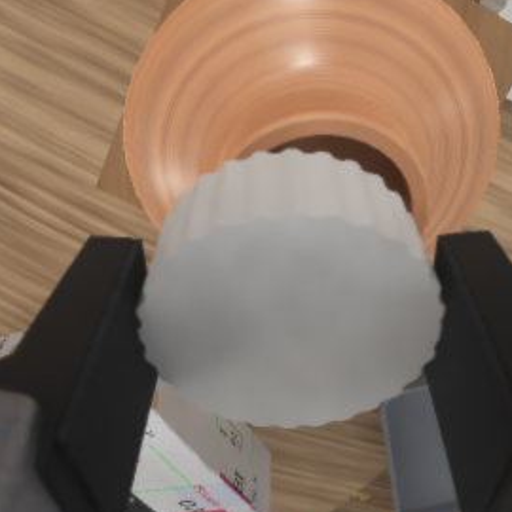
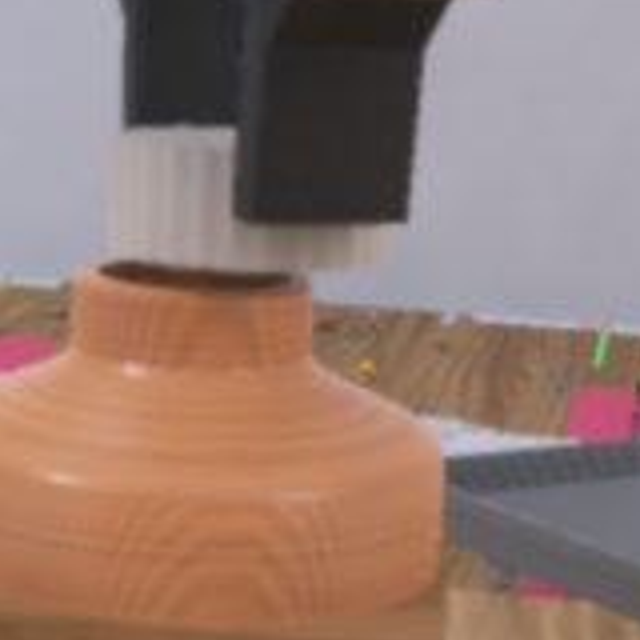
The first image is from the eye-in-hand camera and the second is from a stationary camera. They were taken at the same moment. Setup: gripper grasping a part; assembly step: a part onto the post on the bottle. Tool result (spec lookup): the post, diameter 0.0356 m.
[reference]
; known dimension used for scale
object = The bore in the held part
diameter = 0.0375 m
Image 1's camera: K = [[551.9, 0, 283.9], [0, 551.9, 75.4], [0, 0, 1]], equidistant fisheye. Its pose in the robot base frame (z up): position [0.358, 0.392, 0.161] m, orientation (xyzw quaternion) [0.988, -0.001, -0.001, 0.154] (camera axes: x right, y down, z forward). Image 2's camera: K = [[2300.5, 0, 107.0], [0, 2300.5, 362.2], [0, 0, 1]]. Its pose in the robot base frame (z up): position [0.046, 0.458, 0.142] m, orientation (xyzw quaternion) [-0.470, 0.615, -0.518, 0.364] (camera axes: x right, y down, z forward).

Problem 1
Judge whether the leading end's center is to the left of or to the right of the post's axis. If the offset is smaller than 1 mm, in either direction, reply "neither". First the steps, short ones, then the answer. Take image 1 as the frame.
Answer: Leading end at (288, 266), post at (321, 218)
Gap along the axis ≈ 4.0 mm
Pushed straight on, it lands at (288, 251)
Its miss has a component of 34.9 px left
Scale that way ≈ 6.26 px/mm
Offset = 34.9 / 6.26 = 5.6 mm
Answer: left
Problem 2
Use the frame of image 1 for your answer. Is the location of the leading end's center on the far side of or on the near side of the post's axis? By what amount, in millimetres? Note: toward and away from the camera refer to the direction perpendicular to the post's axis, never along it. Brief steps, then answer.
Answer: Image 1: leading end at (288, 266), post at (321, 218)
Image 2: leading end at (247, 252), post at (194, 273)
Let g be the gap along the axis, d the offset away from image 1's camera, and s the offset to the right in image 1
s ≈ -5.6 mm
In image 1 it looks 7.0 mm out along the axis: 0.54 g + 0.84 d + 0.05 s = 7.0
In image 2 it looks 3.5 mm out along the axis: 0.99 g + 0.06 d + 0.15 s = 3.5
Solving: g = 4.0 mm, d = 6.1 mm
Answer: far side, 6.1 mm
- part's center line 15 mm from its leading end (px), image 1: (291, 332)
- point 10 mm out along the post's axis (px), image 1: (325, 256)
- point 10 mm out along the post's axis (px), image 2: (197, 207)
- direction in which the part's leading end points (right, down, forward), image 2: [-0.04, 0.98, 0.18]
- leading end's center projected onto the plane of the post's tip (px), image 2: (246, 279)
